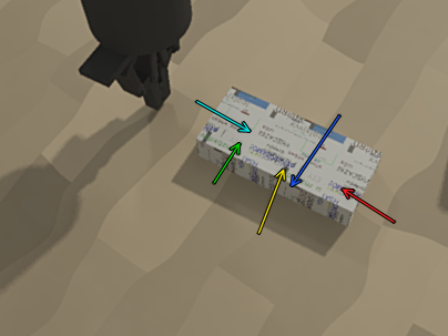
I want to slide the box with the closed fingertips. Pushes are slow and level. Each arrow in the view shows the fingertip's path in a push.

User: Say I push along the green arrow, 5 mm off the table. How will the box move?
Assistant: It slides, and turns clockwise by about 25° (seen from above).
